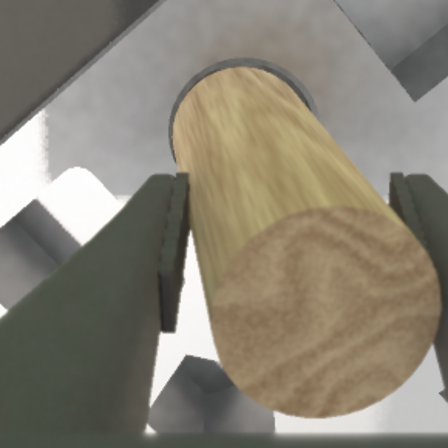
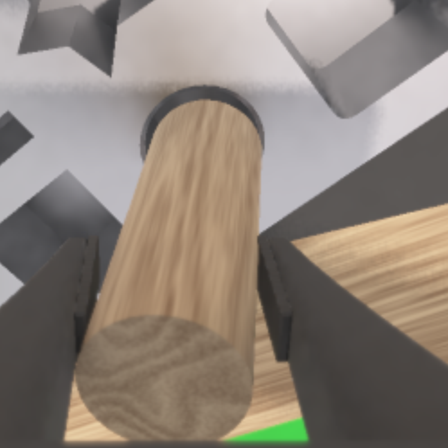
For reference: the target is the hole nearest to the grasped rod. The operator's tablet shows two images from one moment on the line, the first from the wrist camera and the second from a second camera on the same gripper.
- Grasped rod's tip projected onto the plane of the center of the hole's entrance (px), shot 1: (241, 131)
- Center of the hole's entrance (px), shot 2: (202, 145)
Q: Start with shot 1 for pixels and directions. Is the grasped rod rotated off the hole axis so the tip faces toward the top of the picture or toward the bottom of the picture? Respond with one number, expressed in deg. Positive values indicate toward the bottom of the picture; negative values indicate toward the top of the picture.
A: 0
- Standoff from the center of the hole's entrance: 3 mm
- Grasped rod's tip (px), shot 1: (240, 134)
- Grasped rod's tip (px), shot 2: (206, 153)
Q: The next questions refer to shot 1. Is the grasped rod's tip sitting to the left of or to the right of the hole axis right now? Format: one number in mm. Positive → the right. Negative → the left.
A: -1
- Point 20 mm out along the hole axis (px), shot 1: (243, 161)
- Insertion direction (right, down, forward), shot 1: [0.00, -0.33, 0.94]
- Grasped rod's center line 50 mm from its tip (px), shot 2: (185, 266)
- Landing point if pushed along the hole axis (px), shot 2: (205, 147)
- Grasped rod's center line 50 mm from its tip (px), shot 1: (281, 220)
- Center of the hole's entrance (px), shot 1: (244, 134)
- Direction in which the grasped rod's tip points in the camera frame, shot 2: [0.14, -0.56, 0.82]
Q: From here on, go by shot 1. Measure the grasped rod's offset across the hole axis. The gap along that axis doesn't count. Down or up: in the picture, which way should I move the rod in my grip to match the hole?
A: down
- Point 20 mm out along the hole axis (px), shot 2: (207, 183)
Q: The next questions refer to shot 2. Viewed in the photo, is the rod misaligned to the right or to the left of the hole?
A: Right
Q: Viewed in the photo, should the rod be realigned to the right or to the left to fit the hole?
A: Left
